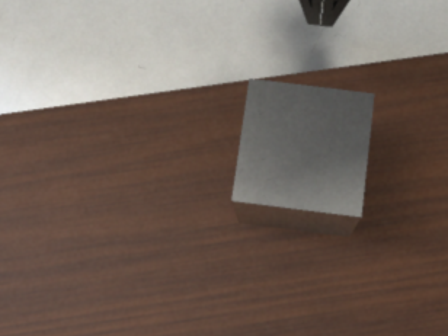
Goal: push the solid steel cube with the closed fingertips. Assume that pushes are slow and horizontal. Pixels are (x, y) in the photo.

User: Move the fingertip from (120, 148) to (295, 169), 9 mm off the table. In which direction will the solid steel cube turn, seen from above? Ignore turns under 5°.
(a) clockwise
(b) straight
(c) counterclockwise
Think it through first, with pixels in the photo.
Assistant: In the photo, it goes mostly right.
The center of mass is at (302, 162). Projected to the push's height, it's at (301, 169).
The push's line passes through the center of mass.
Pushing right, through the center of mass, slides it with almost no turn.
Answer: b
